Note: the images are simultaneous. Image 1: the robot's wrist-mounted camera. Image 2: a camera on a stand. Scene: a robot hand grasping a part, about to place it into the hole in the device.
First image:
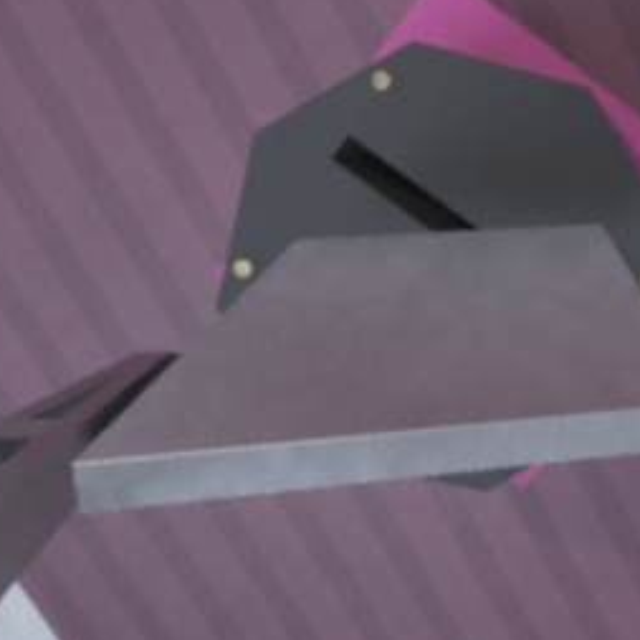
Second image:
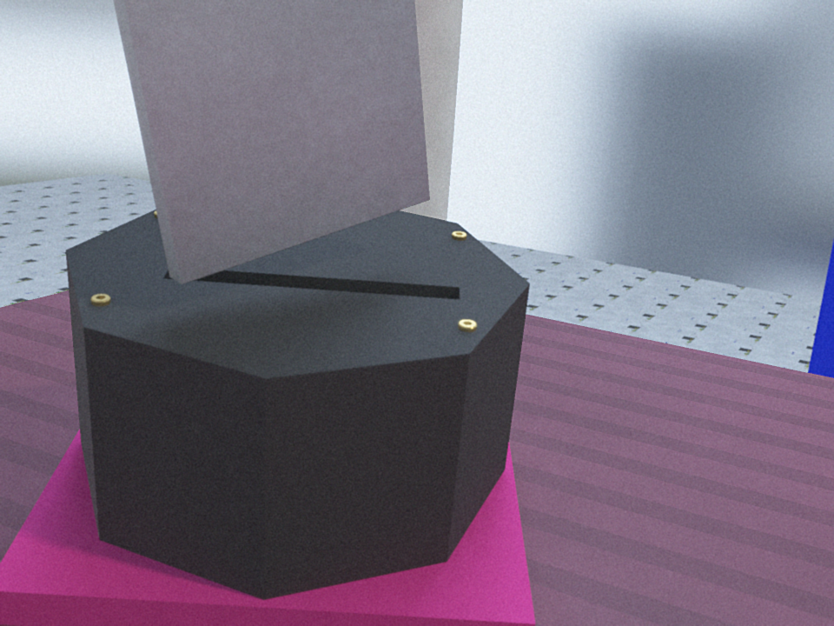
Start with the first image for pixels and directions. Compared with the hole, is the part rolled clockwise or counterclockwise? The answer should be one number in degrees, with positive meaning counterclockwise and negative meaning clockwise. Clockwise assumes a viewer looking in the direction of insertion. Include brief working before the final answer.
Across its leading end, its midline runs from (298, 251) to (601, 235)
Matched to the hole, that would run from (325, 156) to (572, 322)
So it's rolled about 38° counterclockwise
Final answer: 38

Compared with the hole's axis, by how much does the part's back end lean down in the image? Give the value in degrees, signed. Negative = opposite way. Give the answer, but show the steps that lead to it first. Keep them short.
Leading end at (455, 243)
50 mm back along its center line: (441, 319)
If it were straight, that would be at (397, 297)
The difference has a component of 23.7 px down in the image
At about 6.12 px/mm, that's 23.7 / 6.12 = 3.9 mm
Its back end leans asin(3.9 / 50) = 4° that way, so its leading end points up in the image
Final answer: 4

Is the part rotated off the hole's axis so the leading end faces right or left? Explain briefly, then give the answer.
Leading end at (455, 243)
50 mm back along its center line: (441, 319)
If it were straight, that would be at (397, 297)
The difference has a component of 42.0 px right
At about 6.32 px/mm, that's 42.0 / 6.32 = 6.6 mm
Its back end leans asin(6.6 / 50) = 8° that way, so its leading end points left
Final answer: left

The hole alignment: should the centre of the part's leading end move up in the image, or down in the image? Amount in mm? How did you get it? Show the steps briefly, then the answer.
Leading end at (455, 243), hole at (458, 232)
Gap along the axis ≈ 11.5 mm
Pushed straight in, it lands at (464, 235)
Its miss has a component of 2.5 px down in the image
Scale that way ≈ 4.17 px/mm
Offset = 2.5 / 4.17 = 0.6 mm
Final answer: up, 0.6 mm
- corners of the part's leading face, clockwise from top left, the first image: (297, 239), (601, 224), (601, 247), (299, 263)
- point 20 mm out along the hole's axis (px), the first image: (441, 247)
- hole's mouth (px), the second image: (313, 282)
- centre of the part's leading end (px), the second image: (309, 236)
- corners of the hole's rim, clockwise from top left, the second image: (170, 266), (459, 287), (460, 299), (162, 278)
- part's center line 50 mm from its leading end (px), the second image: (278, 7)
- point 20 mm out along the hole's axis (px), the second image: (316, 200)
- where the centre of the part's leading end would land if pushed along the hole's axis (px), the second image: (307, 283)
